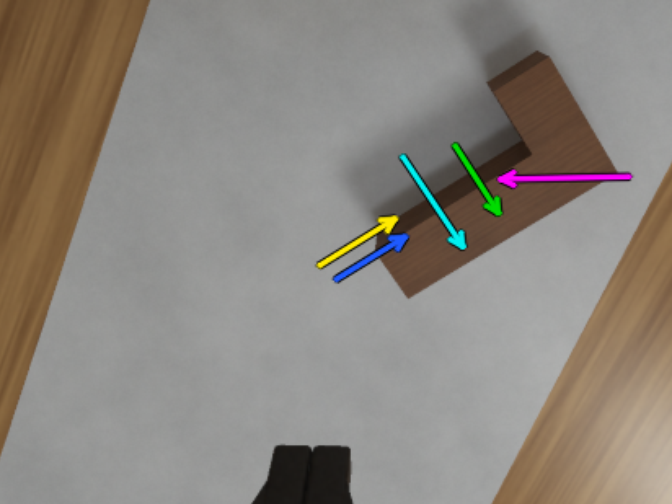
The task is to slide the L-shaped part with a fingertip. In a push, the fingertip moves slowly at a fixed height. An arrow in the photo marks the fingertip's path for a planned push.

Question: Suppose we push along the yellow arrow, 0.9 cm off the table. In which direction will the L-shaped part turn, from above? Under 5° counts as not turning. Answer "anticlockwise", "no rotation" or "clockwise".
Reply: no rotation
